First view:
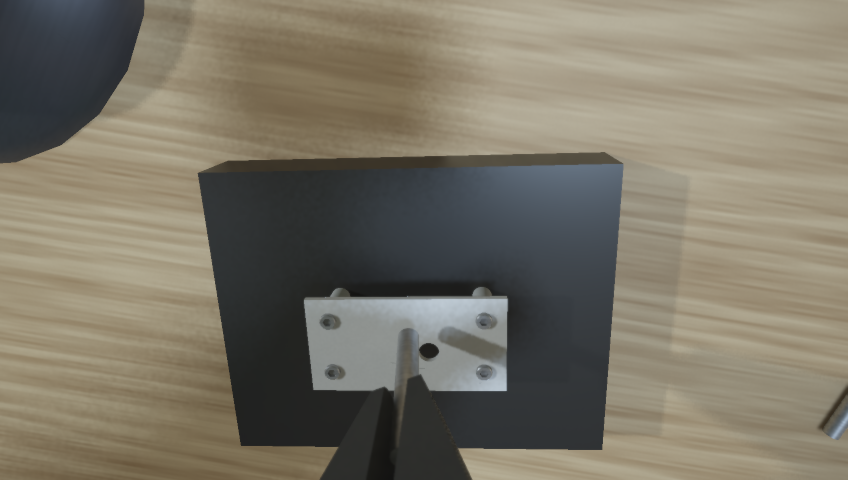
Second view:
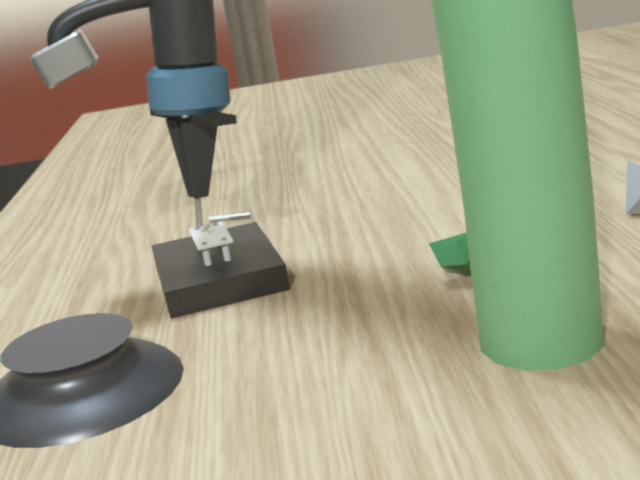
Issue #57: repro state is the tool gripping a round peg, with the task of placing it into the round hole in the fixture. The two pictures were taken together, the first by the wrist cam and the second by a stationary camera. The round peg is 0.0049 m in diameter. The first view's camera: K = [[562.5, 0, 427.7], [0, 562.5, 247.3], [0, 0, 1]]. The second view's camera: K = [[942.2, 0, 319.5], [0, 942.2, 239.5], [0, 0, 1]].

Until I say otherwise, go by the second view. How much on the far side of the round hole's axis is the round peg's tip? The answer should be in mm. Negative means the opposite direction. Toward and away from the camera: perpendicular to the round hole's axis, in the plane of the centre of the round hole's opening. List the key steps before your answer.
The second view: tip at (199, 226), round hole at (211, 231)
The first view: tip at (408, 337), round hole at (428, 352)
Let g be the gap along the axis, d the offset away from the second view's camera, and s the offset to the right in the second view
s ≈ -7.5 mm
In the second view it looks 5.5 mm out along the axis: 0.95 g + 0.3 d = 5.5
In the first view it looks -5.1 mm across the axis (right is positive): 1.0 d + 0.06 s = -5.1
Solving: g = 7.3 mm, d = -4.6 mm
Final answer: -4.6

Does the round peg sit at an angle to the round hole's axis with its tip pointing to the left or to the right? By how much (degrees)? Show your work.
Tip at (199, 226)
10 mm back along its center line: (198, 212)
If it were straight, that would be at (196, 212)
The difference has a component of 1.9 px to the right
At about 1.43 px/mm, that's 1.9 / 1.43 = 1.3 mm
Its back end leans asin(1.3 / 10) = 7° that way, so its tip points to the left
Final answer: 7° left

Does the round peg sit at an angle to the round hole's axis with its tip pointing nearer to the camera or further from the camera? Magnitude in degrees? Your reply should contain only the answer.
4° nearer
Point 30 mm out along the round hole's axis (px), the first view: (419, 426)
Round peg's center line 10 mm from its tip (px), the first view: (407, 364)
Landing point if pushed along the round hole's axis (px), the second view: (201, 235)
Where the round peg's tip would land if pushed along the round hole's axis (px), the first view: (411, 323)

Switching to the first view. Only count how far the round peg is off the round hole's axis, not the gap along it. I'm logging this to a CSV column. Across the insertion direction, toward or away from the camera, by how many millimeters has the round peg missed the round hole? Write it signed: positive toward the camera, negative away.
7.0

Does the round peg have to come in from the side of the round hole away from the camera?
No
